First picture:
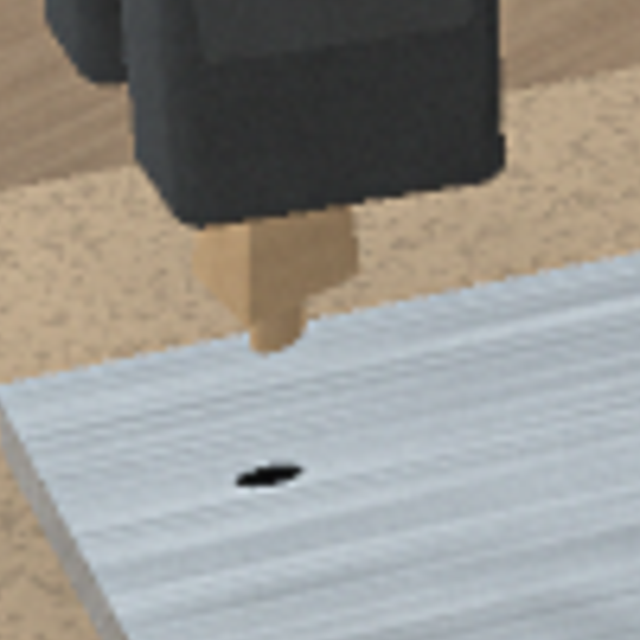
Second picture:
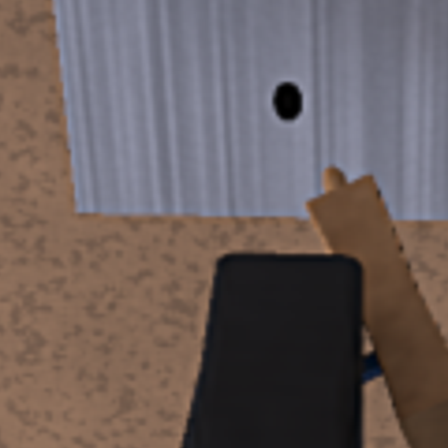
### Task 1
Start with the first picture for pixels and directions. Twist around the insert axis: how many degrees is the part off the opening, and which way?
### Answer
17.5°, counterclockwise

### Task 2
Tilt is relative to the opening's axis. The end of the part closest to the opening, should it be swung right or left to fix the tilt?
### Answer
It should be swung right.

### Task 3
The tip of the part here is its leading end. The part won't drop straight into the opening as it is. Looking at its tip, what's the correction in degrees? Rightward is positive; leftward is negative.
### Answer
+4.3°

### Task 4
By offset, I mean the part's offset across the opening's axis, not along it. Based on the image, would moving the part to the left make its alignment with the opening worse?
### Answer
No

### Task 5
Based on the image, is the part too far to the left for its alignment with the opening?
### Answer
No

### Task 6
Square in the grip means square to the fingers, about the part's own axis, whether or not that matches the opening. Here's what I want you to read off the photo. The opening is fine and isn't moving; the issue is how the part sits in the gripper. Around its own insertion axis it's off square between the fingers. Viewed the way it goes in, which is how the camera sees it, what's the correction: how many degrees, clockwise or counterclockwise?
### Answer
17.6 degrees clockwise

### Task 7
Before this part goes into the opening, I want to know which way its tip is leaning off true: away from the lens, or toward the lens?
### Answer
Away from the lens

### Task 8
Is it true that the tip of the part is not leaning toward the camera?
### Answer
Yes

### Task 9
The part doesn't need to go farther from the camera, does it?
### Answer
Yes, it does.

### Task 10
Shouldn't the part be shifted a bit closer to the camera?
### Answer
No

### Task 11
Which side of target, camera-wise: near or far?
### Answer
Near.
